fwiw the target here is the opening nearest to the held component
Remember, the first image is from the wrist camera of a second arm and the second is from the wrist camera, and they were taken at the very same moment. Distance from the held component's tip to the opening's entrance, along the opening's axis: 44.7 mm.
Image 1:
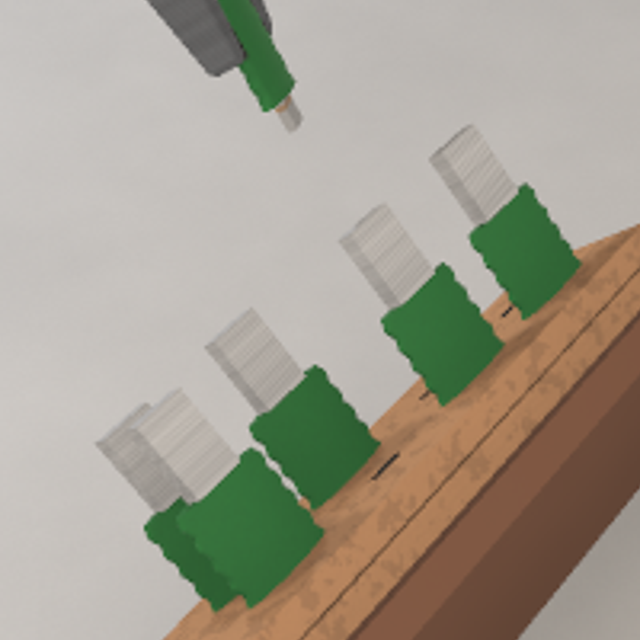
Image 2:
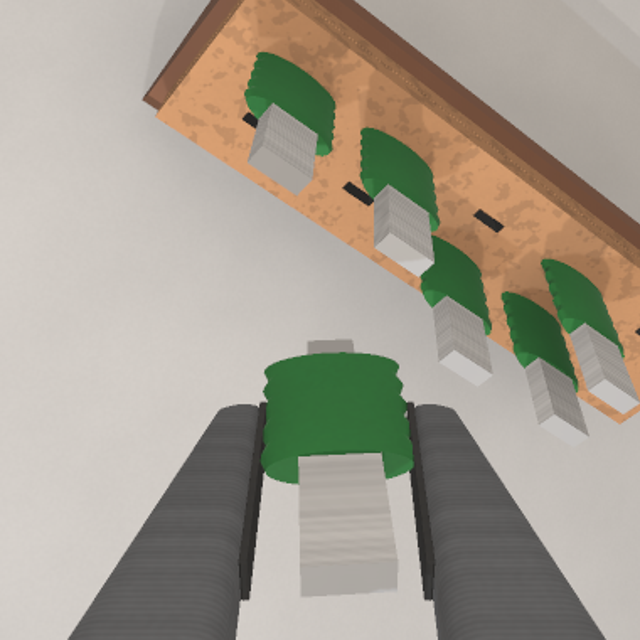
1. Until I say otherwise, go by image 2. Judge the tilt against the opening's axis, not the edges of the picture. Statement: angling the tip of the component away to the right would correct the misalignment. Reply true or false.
true
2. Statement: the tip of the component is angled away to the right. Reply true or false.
false
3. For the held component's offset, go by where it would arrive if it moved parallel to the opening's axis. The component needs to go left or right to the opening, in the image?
Right
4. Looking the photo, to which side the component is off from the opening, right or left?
Left
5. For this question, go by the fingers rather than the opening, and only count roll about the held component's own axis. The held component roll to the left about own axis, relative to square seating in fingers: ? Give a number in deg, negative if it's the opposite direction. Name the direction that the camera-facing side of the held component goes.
0
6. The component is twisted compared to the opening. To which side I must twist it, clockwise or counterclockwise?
Clockwise
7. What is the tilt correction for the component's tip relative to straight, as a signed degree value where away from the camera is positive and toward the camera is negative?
-9°
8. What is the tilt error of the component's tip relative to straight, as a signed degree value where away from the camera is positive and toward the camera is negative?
+9°
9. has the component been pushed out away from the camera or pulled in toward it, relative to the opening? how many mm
pulled in toward the camera, 6.1 mm
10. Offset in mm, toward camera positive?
6.1 mm
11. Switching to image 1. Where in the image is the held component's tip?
x=296, y=126
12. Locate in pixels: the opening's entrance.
x=433, y=387
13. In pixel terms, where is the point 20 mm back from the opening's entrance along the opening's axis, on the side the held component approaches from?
x=359, y=287
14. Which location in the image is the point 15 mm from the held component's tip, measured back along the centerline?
x=243, y=32
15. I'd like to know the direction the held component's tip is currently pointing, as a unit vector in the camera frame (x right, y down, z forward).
[0.43, 0.74, 0.51]
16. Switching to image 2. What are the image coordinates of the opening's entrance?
x=358, y=193
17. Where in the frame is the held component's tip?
x=329, y=344
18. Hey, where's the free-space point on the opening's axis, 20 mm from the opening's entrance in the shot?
x=357, y=262
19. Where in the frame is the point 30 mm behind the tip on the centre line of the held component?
x=346, y=541
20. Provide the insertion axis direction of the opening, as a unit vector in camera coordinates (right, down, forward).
[0.04, -0.49, 0.87]
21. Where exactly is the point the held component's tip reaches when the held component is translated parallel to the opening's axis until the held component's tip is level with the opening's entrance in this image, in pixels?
x=340, y=165
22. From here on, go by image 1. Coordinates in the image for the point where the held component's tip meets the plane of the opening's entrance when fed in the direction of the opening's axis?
x=466, y=360
